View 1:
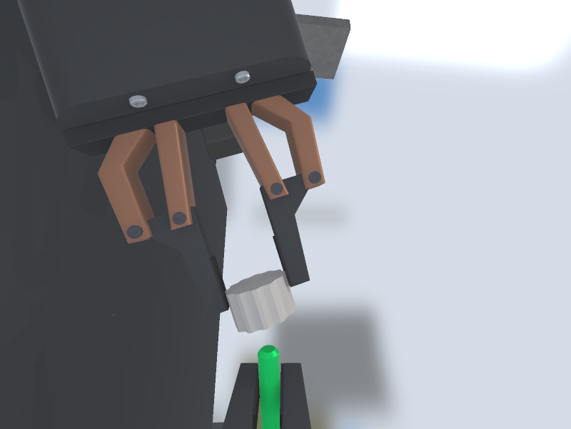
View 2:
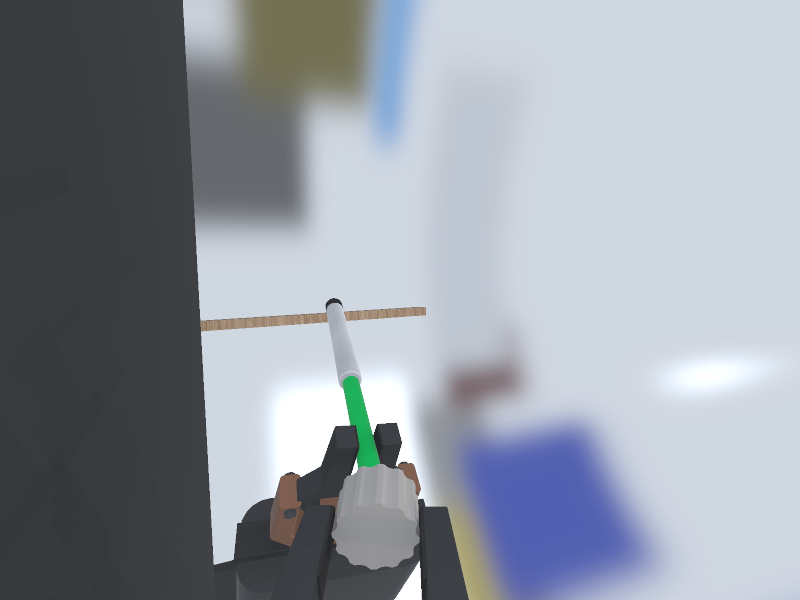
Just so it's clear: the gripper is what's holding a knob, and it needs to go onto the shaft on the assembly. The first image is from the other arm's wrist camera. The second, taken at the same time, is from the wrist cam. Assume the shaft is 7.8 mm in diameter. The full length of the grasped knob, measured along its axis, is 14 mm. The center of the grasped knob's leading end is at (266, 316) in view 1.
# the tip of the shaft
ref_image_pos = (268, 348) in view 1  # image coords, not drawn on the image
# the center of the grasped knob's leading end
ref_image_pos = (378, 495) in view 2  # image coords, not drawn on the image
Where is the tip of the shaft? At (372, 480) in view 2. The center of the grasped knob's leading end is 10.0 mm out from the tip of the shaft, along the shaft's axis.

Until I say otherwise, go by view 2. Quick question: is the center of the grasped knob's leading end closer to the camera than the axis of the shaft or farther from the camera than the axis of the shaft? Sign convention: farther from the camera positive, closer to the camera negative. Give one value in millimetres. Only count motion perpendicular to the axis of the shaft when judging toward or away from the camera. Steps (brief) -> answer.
View 2: leading end at (378, 495), shaft at (372, 480)
View 1: leading end at (266, 316), shaft at (268, 348)
Let g be the gap along the axis, d the offset away from view 2's camera, and s the offset to the right in view 2
s ≈ 0.9 mm
In view 2 it looks 4.5 mm out along the axis: 0.76 g + 0.65 d = 4.5
In view 1 it looks 11.2 mm out along the axis: 0.86 g - 0.5 d + 0.11 s = 11.2
Solving: g = 10.1 mm, d = -4.9 mm
Final answer: -4.9
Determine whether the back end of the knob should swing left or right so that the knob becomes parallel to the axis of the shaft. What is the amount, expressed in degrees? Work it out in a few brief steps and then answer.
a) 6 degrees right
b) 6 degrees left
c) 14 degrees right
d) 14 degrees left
Leading end at (378, 495)
10 mm back along its center line: (376, 524)
If it were straight, that would be at (385, 525)
The difference has a component of 8.6 px left
At about 3.64 px/mm, that's 8.6 / 3.64 = 2.4 mm
Its back end leans asin(2.4 / 10) = 14° that way, so its leading end points right
Final answer: c
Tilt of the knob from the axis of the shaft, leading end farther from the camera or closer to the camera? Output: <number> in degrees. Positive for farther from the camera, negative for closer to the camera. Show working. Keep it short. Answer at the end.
Leading end at (378, 495)
10 mm back along its center line: (376, 524)
If it were straight, that would be at (385, 525)
The difference has a component of 2.9 px closer to the camera
At about 2.35 px/mm, that's 2.9 / 2.35 = 1.2 mm
Its back end leans asin(1.2 / 10) = 7° that way, so its leading end points farther from the camera
Final answer: 7
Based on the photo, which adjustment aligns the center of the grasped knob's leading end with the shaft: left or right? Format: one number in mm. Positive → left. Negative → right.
0.9
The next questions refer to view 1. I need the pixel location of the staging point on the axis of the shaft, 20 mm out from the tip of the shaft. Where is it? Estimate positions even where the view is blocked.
(265, 295)
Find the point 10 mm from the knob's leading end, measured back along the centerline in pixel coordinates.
(258, 291)
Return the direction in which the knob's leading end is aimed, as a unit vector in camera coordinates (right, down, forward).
[0.30, 0.95, 0.02]
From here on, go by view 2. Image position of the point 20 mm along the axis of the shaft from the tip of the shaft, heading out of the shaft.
(385, 537)
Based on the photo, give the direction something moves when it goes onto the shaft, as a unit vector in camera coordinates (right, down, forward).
[-0.25, -0.38, 0.89]
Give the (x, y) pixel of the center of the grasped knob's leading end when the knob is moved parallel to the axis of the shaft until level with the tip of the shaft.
(372, 469)
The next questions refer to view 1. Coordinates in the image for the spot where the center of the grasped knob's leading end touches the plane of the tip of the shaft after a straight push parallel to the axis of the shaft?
(267, 341)
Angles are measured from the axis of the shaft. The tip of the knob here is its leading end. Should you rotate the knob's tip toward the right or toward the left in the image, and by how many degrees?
Toward the left, 15°
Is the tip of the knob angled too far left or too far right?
Too far right
